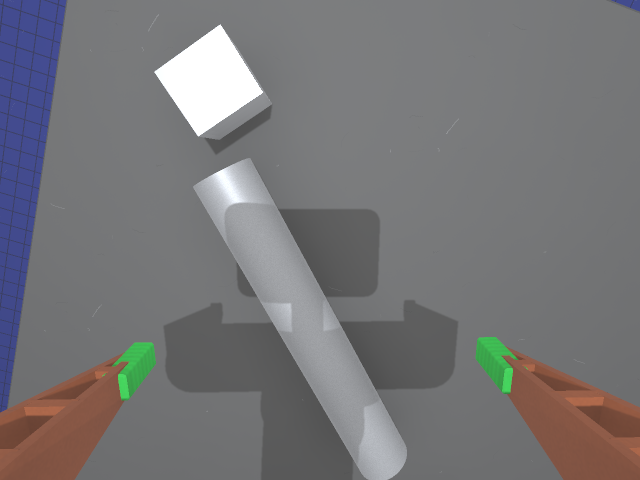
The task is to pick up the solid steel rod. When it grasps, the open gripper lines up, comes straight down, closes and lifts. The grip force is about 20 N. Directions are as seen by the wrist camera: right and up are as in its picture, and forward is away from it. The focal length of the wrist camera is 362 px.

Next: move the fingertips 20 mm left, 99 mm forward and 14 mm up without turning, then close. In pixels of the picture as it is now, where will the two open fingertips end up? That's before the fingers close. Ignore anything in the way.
(197, 277) and (371, 275)

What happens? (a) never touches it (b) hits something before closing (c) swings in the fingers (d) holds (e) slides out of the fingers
c
